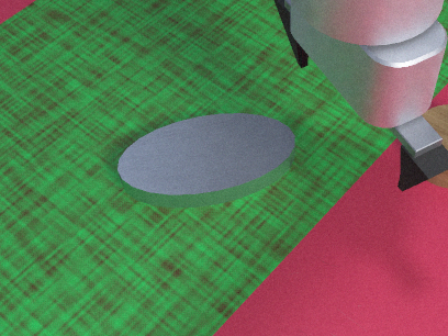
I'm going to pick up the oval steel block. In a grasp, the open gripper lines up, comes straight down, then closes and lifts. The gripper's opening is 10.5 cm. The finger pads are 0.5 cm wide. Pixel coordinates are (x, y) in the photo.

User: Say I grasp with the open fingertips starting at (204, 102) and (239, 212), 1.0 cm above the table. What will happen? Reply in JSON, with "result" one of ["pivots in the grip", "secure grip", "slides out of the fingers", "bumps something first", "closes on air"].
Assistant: {"result": "secure grip"}
